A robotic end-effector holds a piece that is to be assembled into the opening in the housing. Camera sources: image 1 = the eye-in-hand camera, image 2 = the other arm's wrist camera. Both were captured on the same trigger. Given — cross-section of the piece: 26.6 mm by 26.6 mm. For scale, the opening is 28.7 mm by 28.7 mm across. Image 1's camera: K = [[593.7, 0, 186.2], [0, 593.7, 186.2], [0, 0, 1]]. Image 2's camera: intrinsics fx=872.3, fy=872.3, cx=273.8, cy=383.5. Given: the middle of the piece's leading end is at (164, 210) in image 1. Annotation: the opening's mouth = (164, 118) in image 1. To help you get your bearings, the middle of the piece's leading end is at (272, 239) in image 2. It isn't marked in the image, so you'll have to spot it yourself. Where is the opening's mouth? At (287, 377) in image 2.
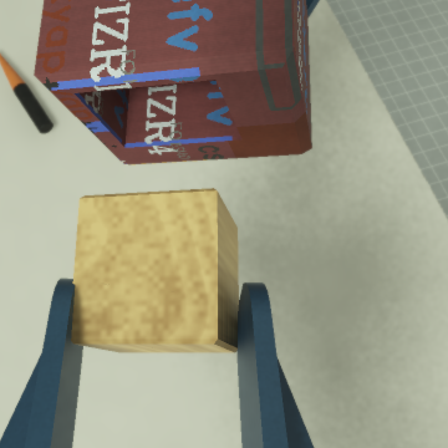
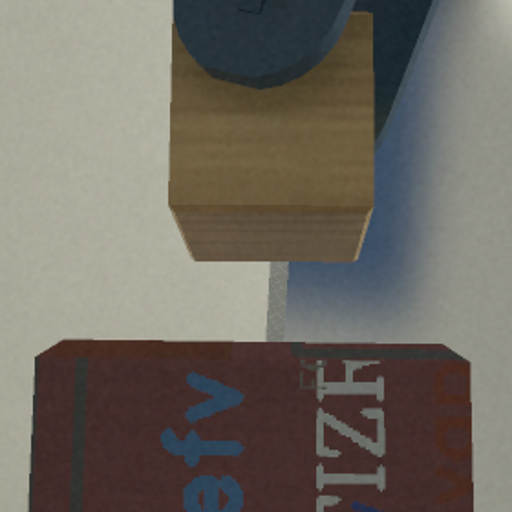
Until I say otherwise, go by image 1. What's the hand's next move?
Twist the piece 2° counterclockwise, as seen from its rear end. Move the piece 1.1 mm left and 2.0 mm closer to the camera. Then slide it straight in.

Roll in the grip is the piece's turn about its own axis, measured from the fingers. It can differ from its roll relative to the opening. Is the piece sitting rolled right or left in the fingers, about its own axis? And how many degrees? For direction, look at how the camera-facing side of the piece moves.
15° left

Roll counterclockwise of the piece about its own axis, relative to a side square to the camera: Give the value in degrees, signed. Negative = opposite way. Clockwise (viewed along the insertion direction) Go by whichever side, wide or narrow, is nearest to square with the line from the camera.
15
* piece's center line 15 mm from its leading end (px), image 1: (162, 283)
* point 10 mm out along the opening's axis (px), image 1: (161, 161)
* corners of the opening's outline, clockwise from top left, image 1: (73, 93), (215, 79), (242, 139), (125, 147)
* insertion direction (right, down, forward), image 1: [0.04, -0.95, 0.32]
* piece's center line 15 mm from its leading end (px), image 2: (273, 139)
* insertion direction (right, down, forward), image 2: [-0.01, 0.99, -0.14]
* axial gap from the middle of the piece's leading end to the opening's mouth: 20.0 mm
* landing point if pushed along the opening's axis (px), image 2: (271, 376)
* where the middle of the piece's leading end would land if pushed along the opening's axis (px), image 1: (169, 122)
